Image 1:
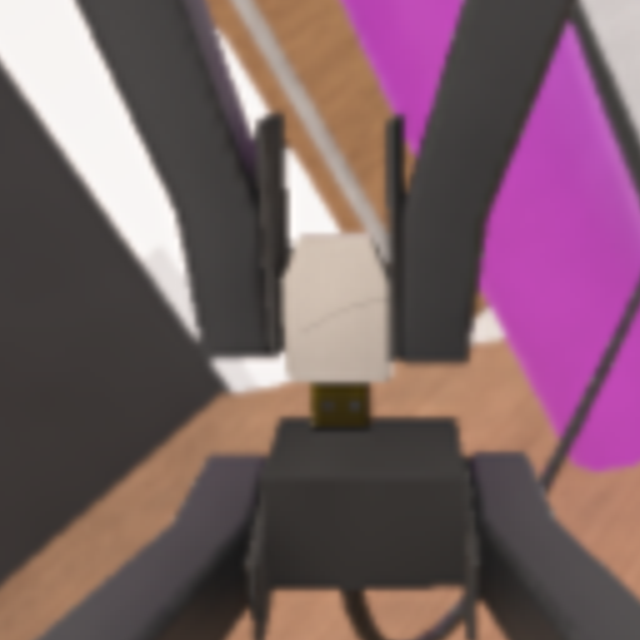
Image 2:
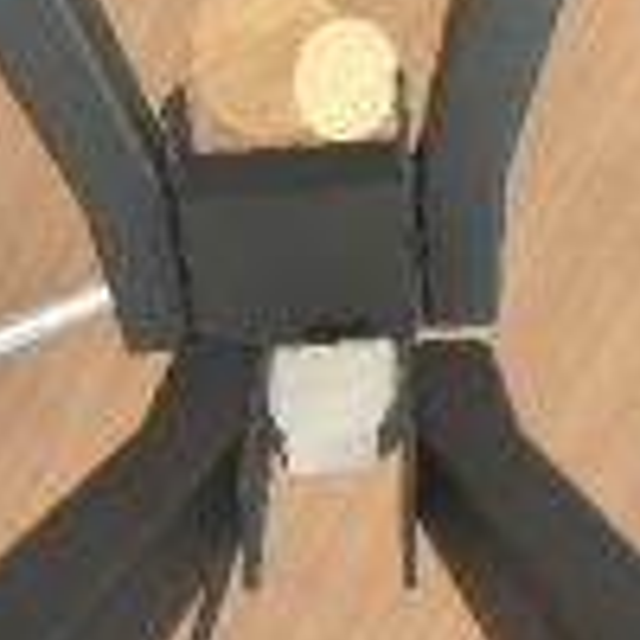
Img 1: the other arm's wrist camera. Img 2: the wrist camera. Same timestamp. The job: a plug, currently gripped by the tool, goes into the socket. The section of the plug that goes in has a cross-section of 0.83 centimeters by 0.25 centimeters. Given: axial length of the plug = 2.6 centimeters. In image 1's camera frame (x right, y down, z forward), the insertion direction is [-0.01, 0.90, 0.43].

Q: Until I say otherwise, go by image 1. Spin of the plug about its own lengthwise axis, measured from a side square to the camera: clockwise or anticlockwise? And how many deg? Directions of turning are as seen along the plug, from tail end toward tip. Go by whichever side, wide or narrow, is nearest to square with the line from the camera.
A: Hard to tell from this view: probably between 25.0° clockwise and 14.0° anticlockwise. I'd look again from closer, or from another side.
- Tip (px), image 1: (341, 424)
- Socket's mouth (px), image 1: (341, 428)
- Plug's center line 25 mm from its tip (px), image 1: (335, 239)
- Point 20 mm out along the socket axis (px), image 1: (337, 282)
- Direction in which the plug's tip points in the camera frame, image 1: [-0.01, 0.90, 0.43]
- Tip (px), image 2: (338, 339)
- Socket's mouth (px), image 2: (337, 335)
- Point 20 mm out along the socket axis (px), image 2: (333, 420)
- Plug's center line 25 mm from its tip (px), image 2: (332, 450)
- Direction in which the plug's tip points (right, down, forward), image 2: [-0.04, -0.56, 0.83]
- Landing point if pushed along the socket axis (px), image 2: (338, 338)
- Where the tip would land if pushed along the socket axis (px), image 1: (341, 427)
